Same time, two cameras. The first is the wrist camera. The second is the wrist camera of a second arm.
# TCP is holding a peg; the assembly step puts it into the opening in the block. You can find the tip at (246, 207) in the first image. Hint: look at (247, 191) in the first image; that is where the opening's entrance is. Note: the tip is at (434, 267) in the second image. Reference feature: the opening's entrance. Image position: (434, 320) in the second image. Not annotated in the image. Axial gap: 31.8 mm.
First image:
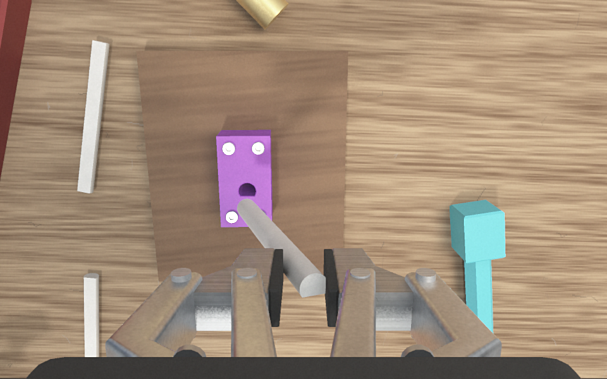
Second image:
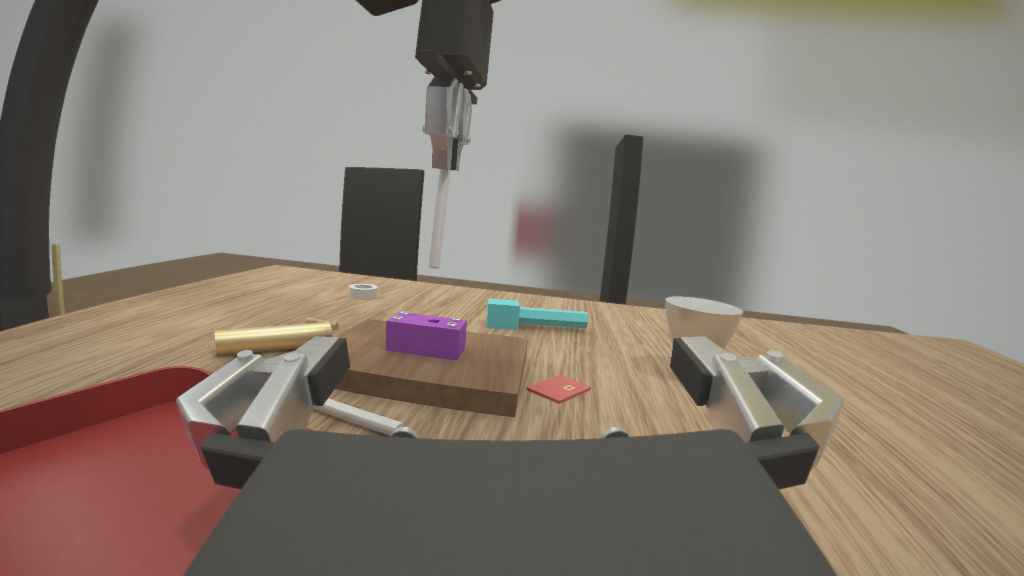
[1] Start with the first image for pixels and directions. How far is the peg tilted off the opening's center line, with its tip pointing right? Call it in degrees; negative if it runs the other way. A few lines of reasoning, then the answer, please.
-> Tip at (246, 207)
50 mm back along its center line: (283, 251)
If it were straight, that would be at (234, 260)
The difference has a component of 45.1 px right
At about 3.32 px/mm, that's 45.1 / 3.32 = 13.6 mm
Its rear end leans asin(13.6 / 50) = 16° that way, so its tip points left
Answer: -16

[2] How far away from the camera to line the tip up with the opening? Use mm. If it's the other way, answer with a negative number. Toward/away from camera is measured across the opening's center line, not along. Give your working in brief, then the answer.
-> The first image: tip at (246, 207), opening at (247, 191)
The second image: tip at (434, 267), opening at (434, 320)
Let g be the gap along the axis, d the offset away from the first image's camera, and s the offset to the right in the first image
s ≈ 1.3 mm
In the first image it looks 6.5 mm out along the axis: 0.29 g + 0.96 d - 0.01 s = 6.5
In the second image it looks 31.4 mm out along the axis: 0.97 g - 0.12 d + 0.23 s = 31.4
Solving: g = 31.7 mm, d = -2.8 mm
Answer: 2.8

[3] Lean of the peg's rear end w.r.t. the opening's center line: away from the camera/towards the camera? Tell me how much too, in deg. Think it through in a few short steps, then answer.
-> Tip at (246, 207)
50 mm back along its center line: (283, 251)
If it were straight, that would be at (234, 260)
The difference has a component of 16.8 px towards the camera
At about 3.07 px/mm, that's 16.8 / 3.07 = 5.5 mm
Its rear end leans asin(5.5 / 50) = 6° that way, so its tip points away from the camera
Answer: towards, 6°

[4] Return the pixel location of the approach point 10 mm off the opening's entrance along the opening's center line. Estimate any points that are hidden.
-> (245, 197)

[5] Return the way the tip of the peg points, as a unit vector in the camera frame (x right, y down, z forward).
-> [-0.34, -0.23, 0.91]

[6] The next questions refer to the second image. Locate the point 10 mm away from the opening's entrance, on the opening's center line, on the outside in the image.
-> (435, 304)

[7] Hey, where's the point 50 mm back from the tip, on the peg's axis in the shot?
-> (443, 187)

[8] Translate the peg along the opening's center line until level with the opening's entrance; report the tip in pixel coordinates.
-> (431, 319)

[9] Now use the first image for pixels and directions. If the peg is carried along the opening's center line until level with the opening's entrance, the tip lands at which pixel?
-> (251, 186)

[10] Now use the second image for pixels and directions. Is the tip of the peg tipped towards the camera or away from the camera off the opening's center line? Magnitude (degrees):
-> towards, 17°
